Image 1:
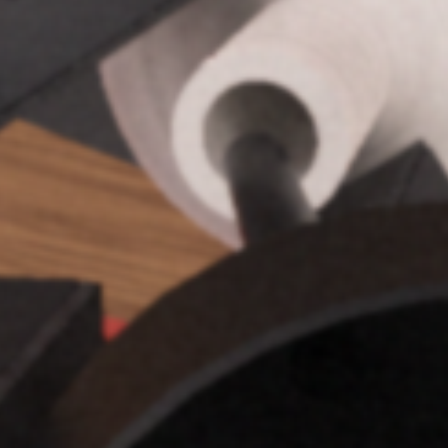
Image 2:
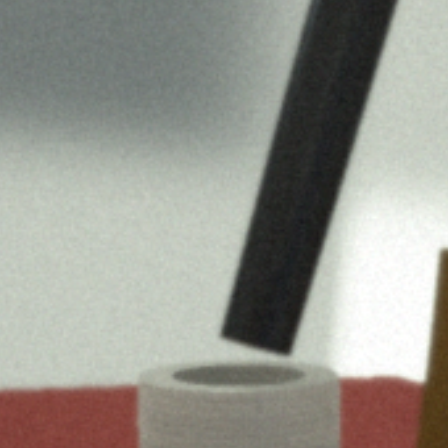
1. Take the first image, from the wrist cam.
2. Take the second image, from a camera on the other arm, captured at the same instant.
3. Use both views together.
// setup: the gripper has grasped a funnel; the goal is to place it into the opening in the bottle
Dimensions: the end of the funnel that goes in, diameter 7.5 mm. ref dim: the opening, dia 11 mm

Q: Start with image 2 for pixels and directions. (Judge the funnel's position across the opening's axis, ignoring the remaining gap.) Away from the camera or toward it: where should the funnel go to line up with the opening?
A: Away from it
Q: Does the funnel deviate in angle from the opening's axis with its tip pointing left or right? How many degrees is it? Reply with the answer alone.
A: 16° left
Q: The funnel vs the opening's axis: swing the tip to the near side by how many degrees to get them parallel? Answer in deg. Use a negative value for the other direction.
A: -11
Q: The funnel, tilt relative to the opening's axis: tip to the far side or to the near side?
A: near side
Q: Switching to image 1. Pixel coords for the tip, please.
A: [255, 163]
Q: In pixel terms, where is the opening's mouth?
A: [259, 138]
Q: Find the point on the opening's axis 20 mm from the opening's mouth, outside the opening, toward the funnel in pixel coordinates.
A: [211, 199]
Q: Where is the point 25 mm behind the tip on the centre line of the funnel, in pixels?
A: [297, 277]
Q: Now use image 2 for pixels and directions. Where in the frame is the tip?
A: [254, 347]
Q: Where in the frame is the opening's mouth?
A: [238, 374]
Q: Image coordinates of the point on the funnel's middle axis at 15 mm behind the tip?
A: [304, 170]
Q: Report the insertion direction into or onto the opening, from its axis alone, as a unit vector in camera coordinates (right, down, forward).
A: [0.00, 1.00, 0.08]
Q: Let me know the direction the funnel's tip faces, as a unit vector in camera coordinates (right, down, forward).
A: [-0.27, 0.96, -0.13]
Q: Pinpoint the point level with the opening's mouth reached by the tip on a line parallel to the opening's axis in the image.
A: [255, 376]
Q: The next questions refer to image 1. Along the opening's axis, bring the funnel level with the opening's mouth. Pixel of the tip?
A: [260, 156]
